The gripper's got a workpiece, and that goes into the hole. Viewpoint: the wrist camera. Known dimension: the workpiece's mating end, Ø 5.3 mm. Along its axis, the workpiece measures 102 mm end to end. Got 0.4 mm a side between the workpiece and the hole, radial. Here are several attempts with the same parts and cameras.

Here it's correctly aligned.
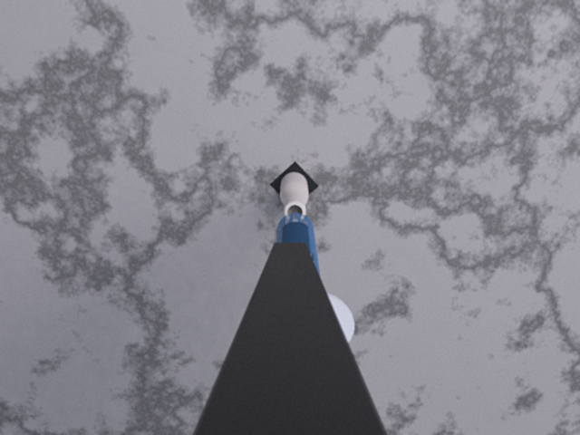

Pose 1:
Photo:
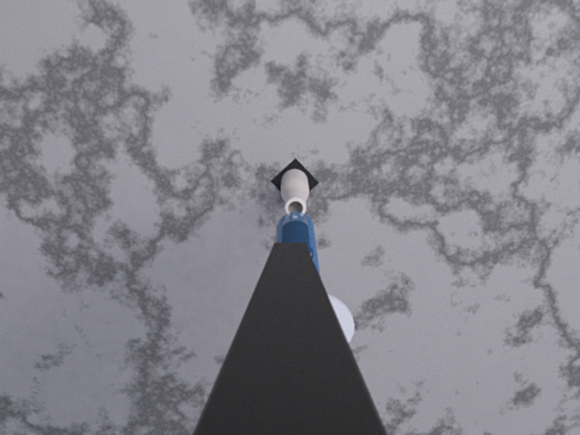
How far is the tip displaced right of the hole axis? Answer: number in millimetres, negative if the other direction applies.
0
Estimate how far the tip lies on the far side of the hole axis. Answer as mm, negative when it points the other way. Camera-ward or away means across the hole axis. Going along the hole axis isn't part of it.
0
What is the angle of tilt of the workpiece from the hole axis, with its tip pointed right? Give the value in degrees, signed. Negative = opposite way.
0

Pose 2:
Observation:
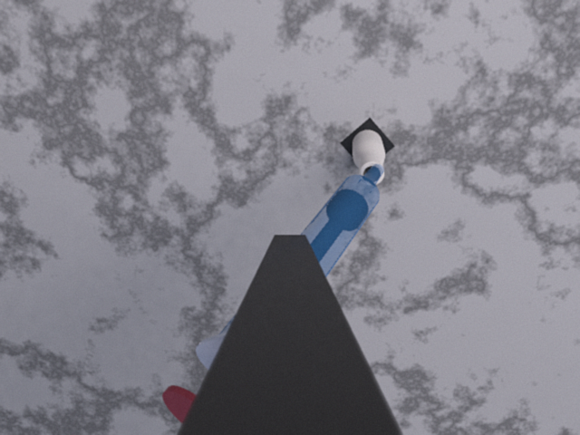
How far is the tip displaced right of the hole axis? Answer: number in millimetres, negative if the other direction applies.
+2
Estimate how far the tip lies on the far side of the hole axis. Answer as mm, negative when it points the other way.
-2
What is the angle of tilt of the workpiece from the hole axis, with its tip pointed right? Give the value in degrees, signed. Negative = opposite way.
+28

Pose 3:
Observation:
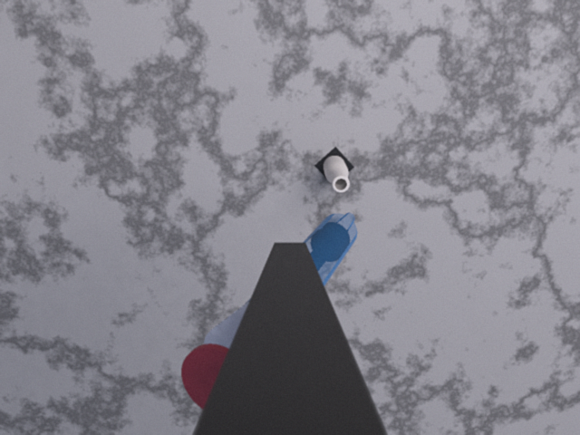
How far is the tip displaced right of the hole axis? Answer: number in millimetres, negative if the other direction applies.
-3
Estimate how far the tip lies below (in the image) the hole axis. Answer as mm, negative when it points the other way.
-4
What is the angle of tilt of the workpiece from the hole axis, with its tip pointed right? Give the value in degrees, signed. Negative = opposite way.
+20

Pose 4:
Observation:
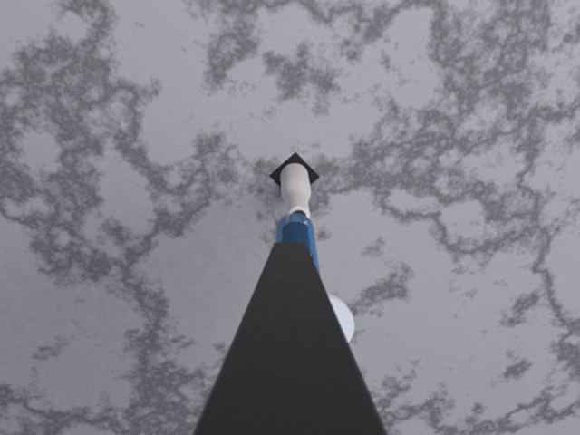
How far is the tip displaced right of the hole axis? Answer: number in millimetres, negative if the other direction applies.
-1
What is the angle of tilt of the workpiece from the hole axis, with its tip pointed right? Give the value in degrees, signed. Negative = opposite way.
+1

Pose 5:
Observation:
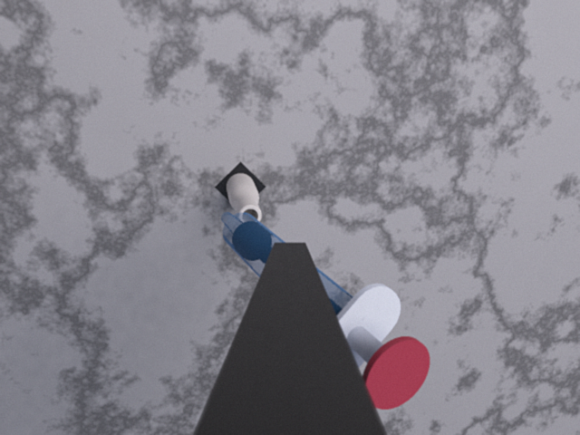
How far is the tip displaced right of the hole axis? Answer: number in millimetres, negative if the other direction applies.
-9
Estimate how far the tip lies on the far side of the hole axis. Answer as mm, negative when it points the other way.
-2
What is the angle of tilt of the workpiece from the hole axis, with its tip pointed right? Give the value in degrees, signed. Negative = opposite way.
-15

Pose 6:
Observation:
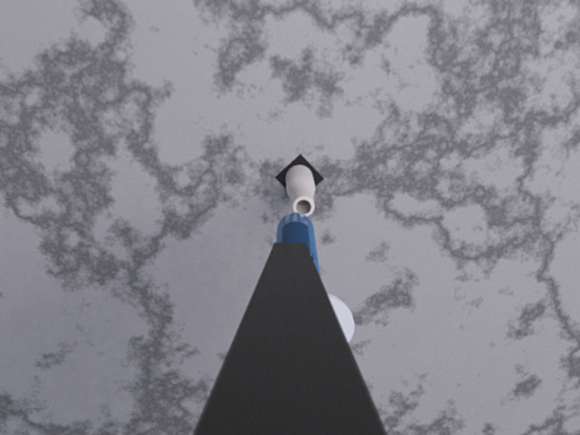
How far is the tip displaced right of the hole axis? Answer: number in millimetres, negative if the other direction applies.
-4
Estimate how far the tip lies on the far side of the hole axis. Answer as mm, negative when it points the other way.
+2
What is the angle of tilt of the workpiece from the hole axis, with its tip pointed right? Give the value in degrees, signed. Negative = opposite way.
+1

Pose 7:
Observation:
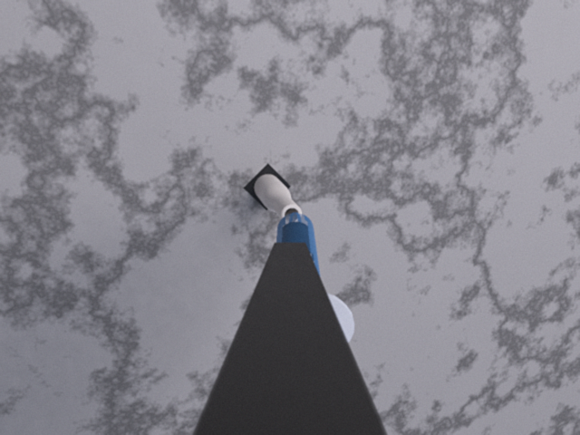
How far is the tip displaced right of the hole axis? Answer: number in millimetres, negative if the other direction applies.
-1
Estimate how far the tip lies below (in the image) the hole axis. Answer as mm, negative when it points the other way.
-2
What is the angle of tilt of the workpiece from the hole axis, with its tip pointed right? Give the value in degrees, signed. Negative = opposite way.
+16
